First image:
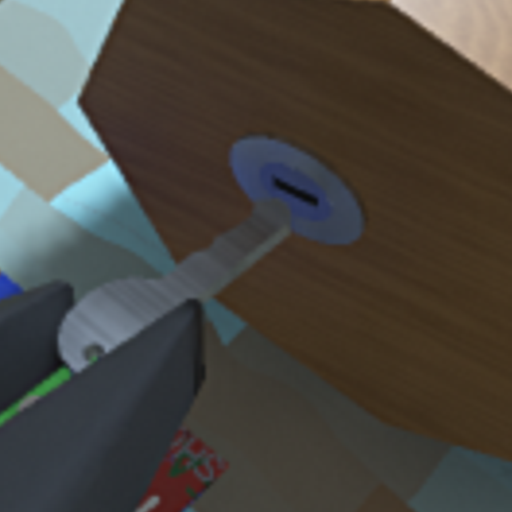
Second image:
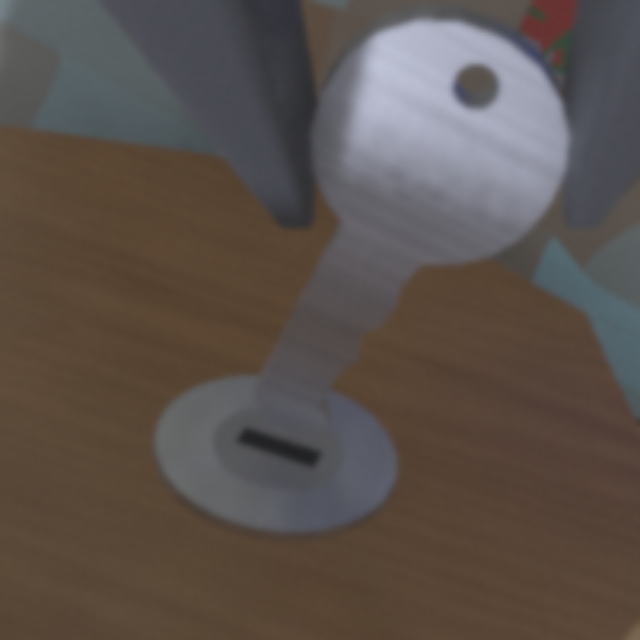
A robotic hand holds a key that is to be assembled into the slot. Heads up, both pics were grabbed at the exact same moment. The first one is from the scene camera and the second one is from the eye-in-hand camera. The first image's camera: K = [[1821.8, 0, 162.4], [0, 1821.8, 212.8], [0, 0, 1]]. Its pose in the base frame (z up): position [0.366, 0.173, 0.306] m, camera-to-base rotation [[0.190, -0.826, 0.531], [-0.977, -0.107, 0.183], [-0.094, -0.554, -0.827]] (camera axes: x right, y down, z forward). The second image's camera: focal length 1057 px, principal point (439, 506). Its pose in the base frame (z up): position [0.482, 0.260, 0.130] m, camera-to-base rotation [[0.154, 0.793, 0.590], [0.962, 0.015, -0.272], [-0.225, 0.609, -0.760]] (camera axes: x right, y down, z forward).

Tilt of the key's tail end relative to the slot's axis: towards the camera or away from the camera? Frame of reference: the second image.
Towards

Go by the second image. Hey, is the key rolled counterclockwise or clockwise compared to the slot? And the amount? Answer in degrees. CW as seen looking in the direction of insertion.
13.0 degrees counterclockwise

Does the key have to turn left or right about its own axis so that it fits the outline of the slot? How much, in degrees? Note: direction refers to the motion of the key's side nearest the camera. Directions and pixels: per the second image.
13.0 degrees left

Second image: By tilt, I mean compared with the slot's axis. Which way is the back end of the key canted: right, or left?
It's canted right.

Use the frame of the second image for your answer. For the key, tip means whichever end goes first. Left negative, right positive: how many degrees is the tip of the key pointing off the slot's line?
-15.1°

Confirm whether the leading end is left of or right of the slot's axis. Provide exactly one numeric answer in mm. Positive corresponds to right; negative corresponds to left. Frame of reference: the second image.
0.0
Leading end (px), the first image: (285, 206)
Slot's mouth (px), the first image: (295, 192)
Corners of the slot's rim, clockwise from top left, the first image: (272, 176), (318, 197), (319, 208), (273, 186)
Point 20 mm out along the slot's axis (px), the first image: (236, 275)
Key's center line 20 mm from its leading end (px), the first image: (200, 274)
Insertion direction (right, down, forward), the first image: [0.54, -0.72, 0.42]
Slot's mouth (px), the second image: (279, 447)
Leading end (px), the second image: (282, 422)
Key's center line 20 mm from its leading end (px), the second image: (358, 288)
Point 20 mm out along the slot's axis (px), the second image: (303, 296)
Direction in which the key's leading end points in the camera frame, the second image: [-0.47, 0.62, 0.63]
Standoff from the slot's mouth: 3.7 mm
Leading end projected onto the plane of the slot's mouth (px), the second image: (278, 447)
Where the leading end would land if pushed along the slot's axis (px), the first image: (295, 191)
